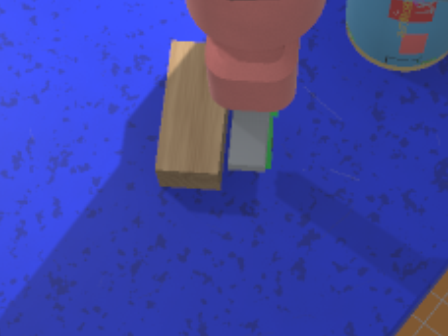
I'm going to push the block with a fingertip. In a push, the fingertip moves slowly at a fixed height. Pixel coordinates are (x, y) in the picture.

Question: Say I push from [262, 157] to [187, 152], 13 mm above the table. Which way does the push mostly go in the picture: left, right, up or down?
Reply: left

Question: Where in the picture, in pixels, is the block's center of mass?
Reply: [196, 114]

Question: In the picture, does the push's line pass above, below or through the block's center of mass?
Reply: Below it

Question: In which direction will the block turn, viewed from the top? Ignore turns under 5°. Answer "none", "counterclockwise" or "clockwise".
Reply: clockwise
